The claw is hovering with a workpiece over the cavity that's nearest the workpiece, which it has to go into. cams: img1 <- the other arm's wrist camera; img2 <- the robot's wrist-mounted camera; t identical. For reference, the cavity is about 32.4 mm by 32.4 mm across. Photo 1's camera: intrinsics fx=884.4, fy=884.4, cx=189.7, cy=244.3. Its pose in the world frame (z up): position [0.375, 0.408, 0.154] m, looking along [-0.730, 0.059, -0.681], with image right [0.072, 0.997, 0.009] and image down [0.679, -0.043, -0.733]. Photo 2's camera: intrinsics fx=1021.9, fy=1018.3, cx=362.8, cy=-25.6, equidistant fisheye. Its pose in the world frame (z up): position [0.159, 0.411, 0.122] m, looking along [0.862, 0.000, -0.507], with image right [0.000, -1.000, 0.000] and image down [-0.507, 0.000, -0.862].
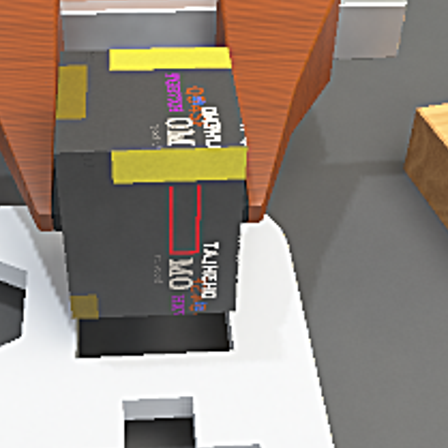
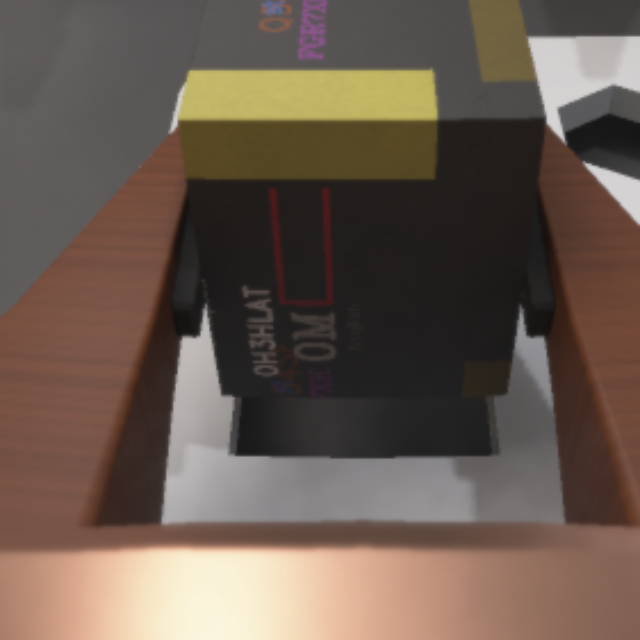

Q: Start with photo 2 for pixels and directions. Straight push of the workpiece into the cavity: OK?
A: Yes. It's lined up and straight, so slide it straight in.
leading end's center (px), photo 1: (150, 259)
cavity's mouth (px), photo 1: (152, 297)
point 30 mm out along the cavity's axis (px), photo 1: (148, 190)
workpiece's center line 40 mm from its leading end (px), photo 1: (147, 96)
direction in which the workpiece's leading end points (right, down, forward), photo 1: [-0.01, 0.73, 0.68]
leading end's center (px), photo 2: (364, 294)
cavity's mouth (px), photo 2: (364, 354)
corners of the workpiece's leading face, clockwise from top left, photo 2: (245, 206), (482, 205), (506, 395), (221, 396)
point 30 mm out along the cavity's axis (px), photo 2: (364, 186)
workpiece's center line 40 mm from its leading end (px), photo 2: (362, 20)
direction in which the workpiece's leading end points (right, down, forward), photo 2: [0.01, 0.86, 0.50]
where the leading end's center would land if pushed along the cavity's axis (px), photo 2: (364, 353)
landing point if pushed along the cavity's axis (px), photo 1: (152, 298)
